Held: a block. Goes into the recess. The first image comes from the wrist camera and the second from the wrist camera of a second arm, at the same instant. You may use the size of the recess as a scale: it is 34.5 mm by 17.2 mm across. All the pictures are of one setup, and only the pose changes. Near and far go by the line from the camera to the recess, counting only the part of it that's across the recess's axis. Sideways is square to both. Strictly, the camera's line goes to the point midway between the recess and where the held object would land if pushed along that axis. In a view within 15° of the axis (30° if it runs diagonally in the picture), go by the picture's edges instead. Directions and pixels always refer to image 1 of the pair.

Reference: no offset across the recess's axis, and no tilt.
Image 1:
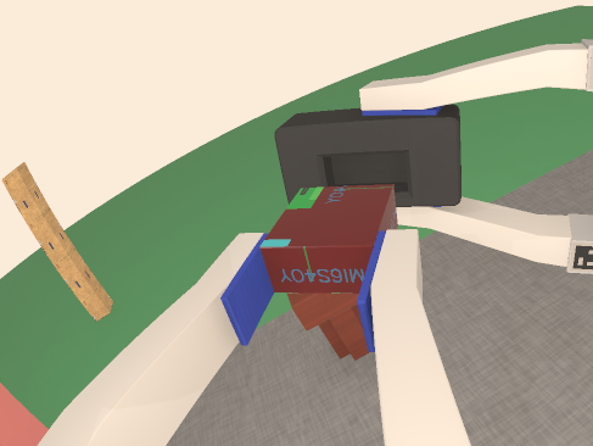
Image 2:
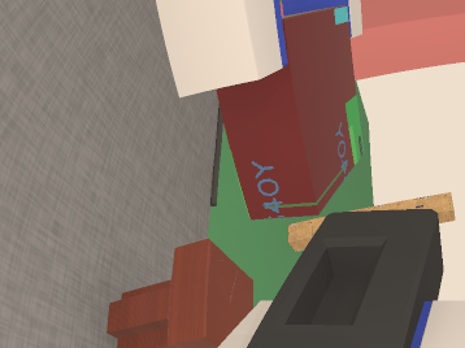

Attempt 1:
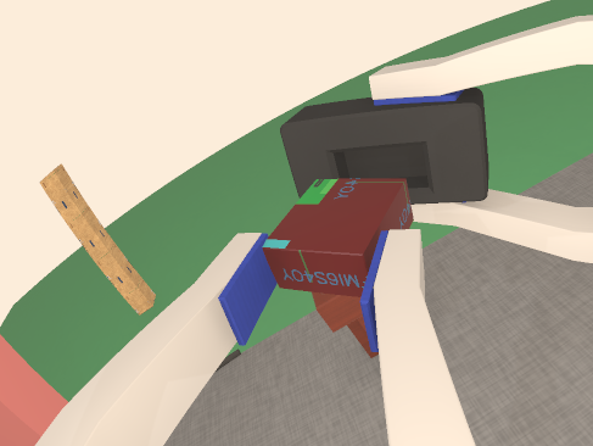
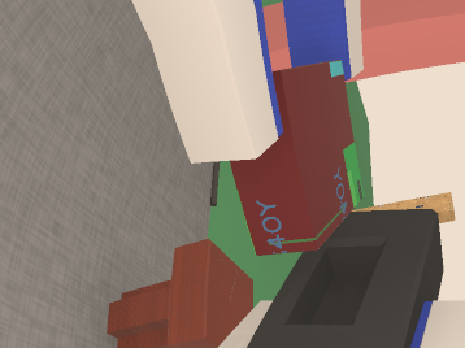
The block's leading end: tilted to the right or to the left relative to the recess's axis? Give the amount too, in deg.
4 degrees right
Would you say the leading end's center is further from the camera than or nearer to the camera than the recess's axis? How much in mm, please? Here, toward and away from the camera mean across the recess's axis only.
4.0 mm further

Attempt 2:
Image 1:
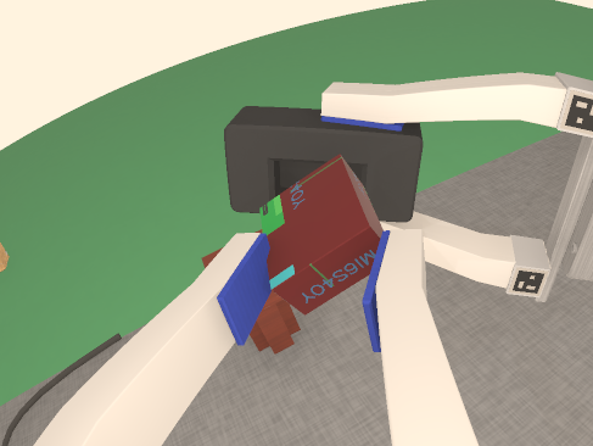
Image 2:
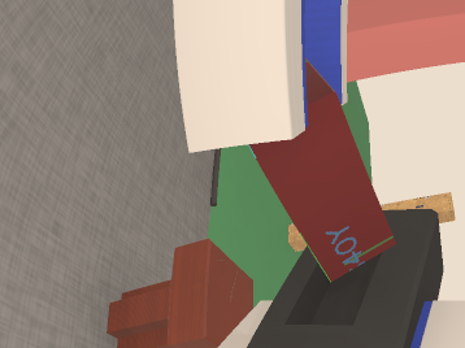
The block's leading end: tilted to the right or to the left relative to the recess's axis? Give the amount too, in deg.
18 degrees left
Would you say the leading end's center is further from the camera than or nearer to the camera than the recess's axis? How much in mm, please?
4.9 mm nearer

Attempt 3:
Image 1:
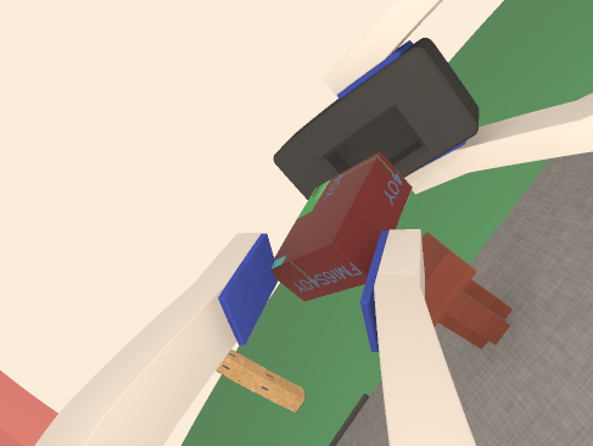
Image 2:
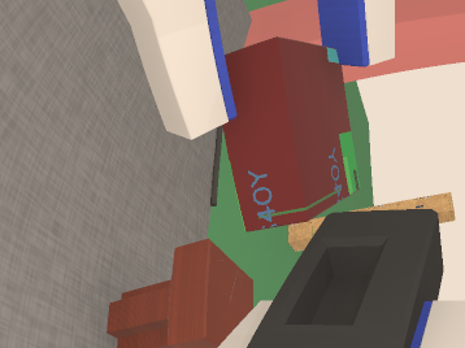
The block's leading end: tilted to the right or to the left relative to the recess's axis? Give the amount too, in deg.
1 degree right
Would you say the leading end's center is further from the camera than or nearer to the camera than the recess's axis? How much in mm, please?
2.5 mm further
